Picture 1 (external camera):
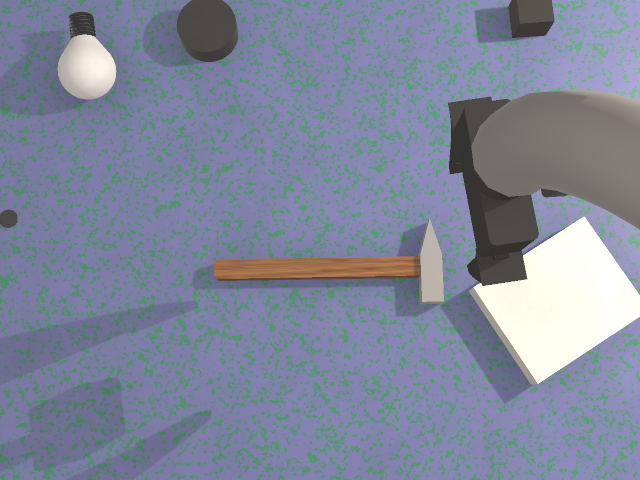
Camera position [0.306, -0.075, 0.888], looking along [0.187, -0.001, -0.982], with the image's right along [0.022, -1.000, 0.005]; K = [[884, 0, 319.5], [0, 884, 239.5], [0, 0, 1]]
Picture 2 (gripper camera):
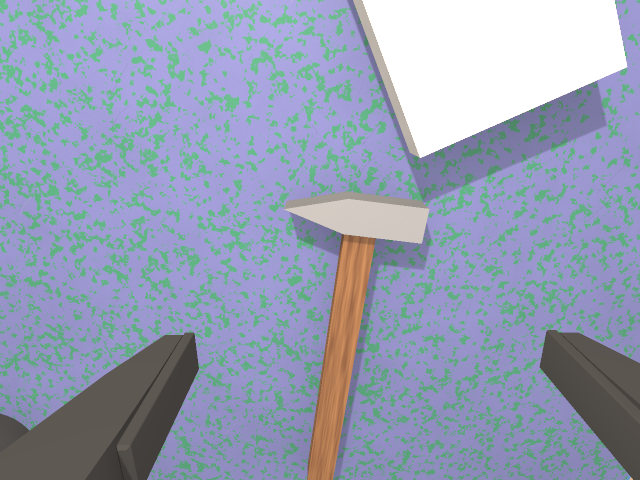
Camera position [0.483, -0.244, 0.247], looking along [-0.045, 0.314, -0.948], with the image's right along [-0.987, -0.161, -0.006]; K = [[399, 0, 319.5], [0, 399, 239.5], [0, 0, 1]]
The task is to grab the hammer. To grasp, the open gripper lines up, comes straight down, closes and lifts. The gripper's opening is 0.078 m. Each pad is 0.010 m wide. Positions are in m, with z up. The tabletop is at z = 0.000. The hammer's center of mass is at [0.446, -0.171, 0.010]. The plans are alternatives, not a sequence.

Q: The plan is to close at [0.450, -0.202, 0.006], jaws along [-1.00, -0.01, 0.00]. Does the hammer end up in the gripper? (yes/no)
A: no

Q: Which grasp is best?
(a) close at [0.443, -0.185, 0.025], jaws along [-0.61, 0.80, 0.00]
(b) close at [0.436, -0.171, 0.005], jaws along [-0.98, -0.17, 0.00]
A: (b)
